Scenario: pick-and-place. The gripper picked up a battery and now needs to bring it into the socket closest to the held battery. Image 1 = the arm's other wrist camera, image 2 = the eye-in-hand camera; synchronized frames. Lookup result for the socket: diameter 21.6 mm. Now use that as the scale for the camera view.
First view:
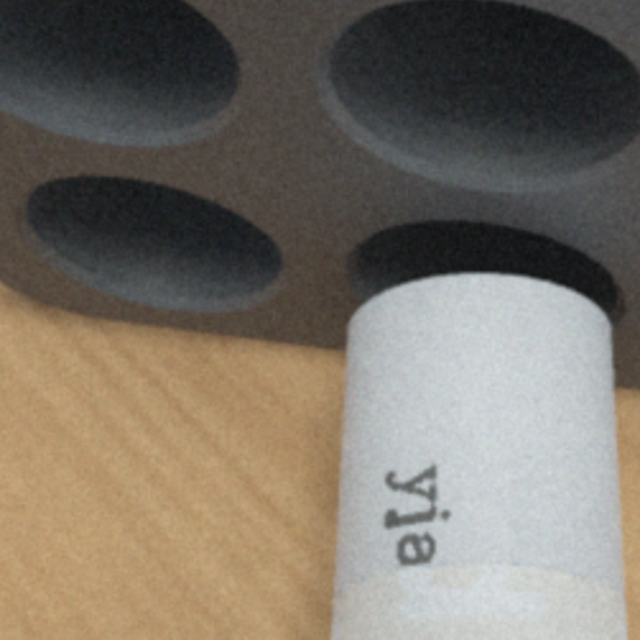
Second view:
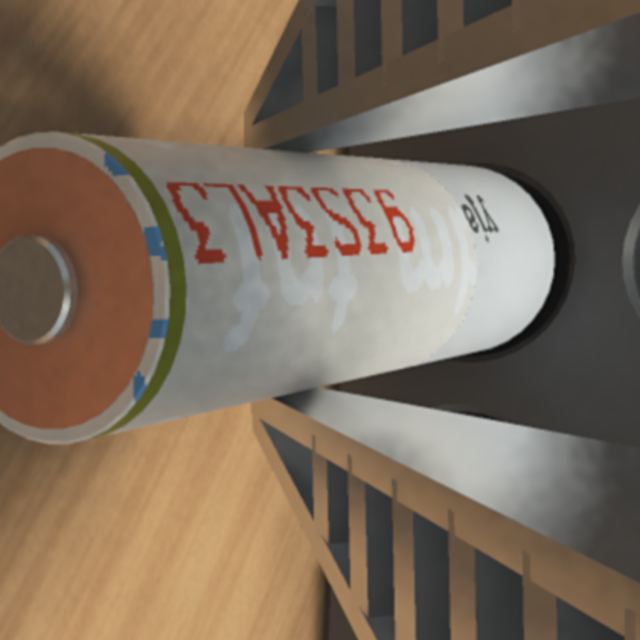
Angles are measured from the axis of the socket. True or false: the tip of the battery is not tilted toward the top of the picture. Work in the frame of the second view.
False

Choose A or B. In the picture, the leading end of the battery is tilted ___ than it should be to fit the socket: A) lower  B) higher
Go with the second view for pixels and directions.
B

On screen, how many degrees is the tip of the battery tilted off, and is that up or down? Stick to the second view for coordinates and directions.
7.6°, up

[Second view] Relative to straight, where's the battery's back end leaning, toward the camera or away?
It's leaning toward the camera.
